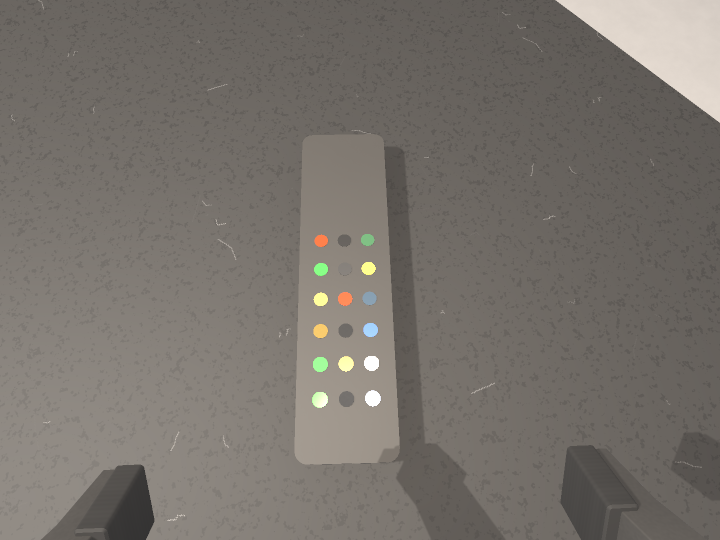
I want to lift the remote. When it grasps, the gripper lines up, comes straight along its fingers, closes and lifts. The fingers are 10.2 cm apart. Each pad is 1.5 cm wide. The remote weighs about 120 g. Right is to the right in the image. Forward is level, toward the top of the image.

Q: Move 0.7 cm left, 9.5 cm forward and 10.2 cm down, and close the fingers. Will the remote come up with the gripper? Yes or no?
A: Yes

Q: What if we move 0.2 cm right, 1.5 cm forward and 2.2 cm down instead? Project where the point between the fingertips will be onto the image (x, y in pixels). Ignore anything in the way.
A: (365, 428)

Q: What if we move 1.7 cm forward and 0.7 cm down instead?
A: (358, 415)
